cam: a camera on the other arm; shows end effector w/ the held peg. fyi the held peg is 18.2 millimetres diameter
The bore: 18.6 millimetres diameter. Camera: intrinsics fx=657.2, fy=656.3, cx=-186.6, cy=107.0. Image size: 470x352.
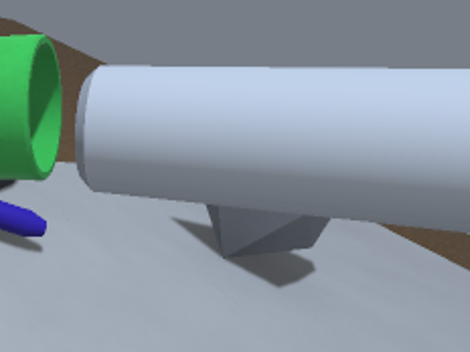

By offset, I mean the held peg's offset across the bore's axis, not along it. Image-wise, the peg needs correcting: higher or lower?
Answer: Higher
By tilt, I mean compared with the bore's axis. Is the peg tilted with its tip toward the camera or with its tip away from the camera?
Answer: It's tilted 1.6° with its tip away from the camera.
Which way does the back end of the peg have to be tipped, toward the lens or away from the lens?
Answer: Away from the lens
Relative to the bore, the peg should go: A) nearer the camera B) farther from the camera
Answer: A
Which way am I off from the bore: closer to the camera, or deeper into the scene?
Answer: Deeper into the scene.
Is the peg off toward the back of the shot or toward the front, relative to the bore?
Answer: Toward the back
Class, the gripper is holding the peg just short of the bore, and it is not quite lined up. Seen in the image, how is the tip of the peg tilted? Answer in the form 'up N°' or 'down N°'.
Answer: up 2.6°
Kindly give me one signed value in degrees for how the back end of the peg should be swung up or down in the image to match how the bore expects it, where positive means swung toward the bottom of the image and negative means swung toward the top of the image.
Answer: -2.6°
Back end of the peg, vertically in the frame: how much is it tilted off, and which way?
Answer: 2.6°, down
